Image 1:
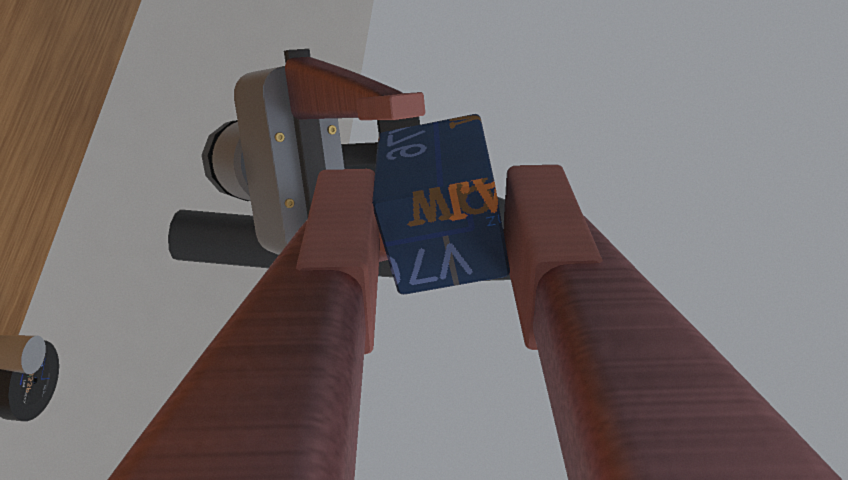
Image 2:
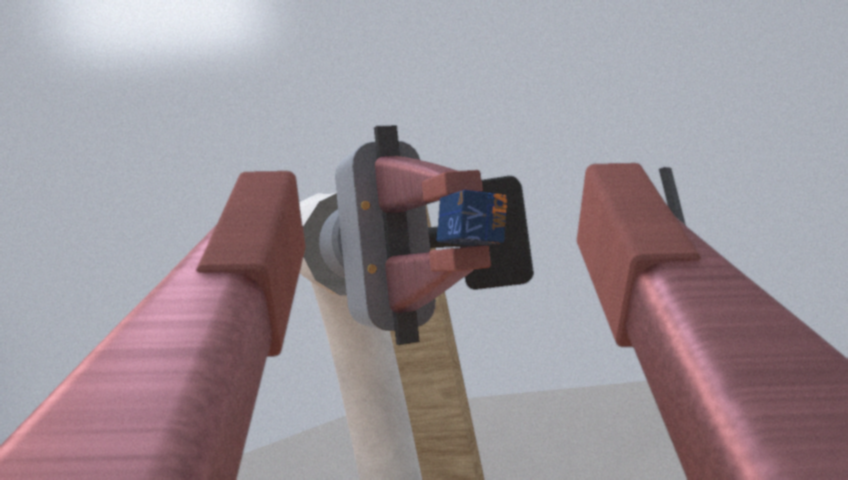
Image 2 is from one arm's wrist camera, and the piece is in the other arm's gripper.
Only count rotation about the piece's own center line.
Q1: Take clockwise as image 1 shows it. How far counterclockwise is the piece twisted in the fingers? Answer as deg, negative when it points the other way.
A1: 11
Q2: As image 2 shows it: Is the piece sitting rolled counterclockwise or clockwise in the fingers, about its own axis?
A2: Clockwise
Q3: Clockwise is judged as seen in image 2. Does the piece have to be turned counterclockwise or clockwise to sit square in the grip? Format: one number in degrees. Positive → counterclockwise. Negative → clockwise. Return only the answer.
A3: 11
